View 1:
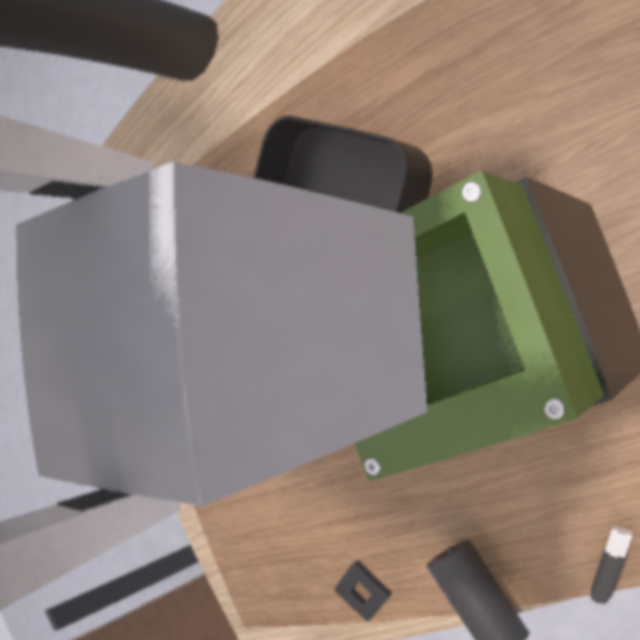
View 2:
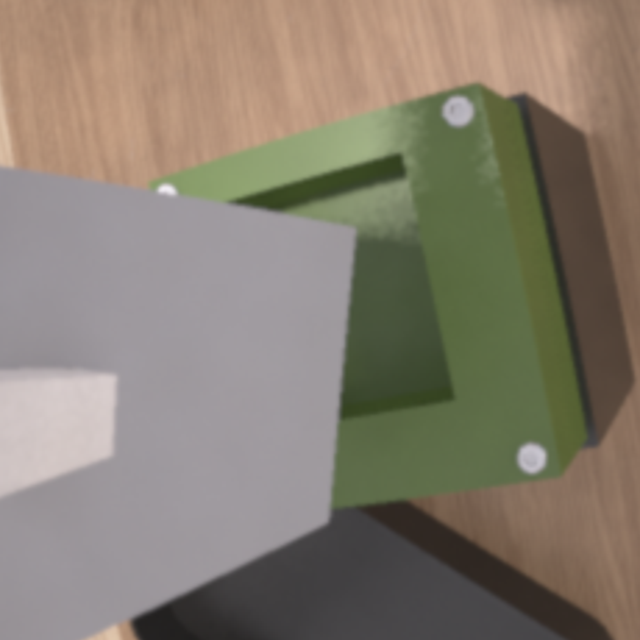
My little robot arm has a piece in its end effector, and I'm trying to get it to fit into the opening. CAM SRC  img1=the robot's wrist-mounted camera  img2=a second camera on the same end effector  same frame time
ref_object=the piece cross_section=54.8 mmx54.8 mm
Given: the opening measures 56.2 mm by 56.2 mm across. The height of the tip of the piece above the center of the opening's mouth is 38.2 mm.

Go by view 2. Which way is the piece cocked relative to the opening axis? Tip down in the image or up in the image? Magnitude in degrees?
Down, 5.2°
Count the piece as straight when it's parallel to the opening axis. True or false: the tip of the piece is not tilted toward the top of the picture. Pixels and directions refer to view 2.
True
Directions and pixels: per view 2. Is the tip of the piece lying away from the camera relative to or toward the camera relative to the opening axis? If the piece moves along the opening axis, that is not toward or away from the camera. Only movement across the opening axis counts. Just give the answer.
Away
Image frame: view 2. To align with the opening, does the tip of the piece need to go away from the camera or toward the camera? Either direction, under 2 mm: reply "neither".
Toward
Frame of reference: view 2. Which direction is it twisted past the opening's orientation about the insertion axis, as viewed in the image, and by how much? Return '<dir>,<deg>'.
clockwise,17.4
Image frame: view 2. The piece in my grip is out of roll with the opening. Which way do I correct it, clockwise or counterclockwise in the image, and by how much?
Counterclockwise, by 17.4°.
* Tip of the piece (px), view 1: (337, 320)
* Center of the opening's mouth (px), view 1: (425, 319)
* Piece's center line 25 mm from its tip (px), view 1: (287, 325)
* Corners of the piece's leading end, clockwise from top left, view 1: (262, 242), (413, 217), (427, 411), (275, 411)
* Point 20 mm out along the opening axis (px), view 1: (394, 325)
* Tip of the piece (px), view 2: (216, 359)
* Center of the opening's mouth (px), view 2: (315, 301)
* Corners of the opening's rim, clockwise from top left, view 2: (189, 212), (401, 151), (455, 400), (239, 437)
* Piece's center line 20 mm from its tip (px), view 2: (156, 365)
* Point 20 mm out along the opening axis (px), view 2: (275, 309)
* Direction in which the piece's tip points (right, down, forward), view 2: [0.34, -0.09, 0.94]
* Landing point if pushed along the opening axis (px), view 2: (299, 336)
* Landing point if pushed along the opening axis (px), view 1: (403, 312)
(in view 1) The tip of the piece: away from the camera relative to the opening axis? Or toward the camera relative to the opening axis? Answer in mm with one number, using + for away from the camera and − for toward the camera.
8.3
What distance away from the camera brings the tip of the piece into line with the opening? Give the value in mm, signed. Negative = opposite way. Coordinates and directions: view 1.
-8.3
